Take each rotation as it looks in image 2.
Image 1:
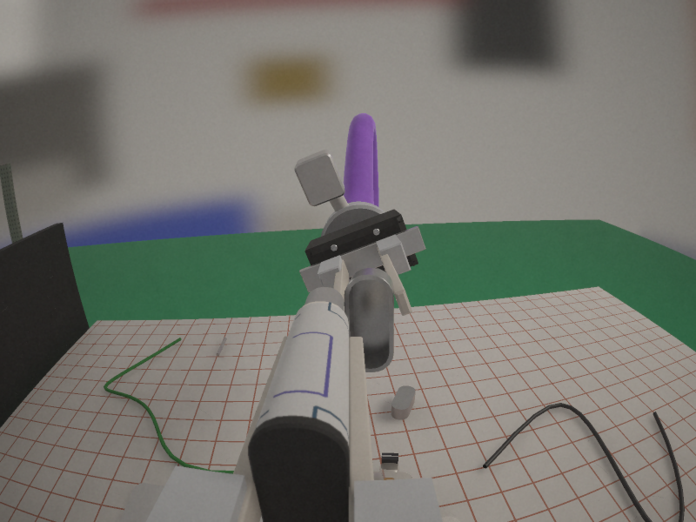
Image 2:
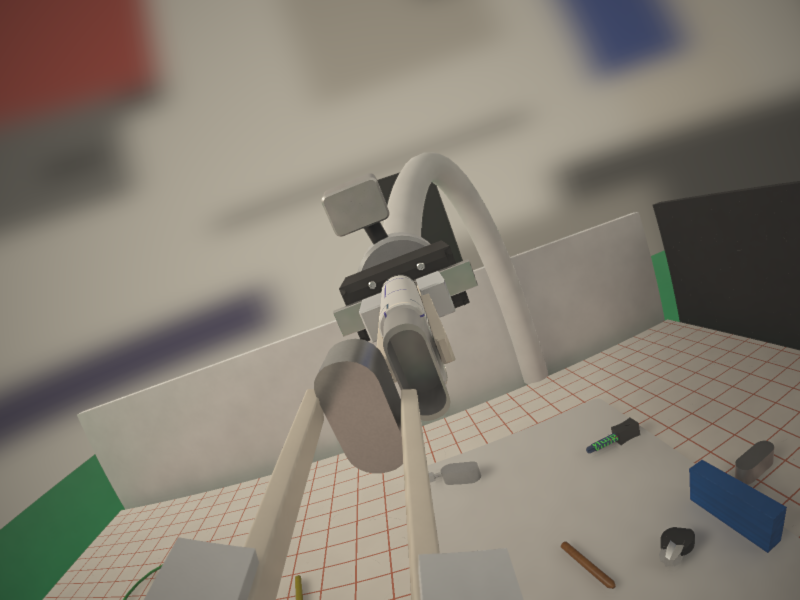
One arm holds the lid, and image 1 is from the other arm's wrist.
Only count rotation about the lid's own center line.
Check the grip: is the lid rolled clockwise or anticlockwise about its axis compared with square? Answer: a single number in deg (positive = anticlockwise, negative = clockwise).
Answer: 19
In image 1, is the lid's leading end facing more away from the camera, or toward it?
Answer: toward
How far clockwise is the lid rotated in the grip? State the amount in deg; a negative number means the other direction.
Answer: -19
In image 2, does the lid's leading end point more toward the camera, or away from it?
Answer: away
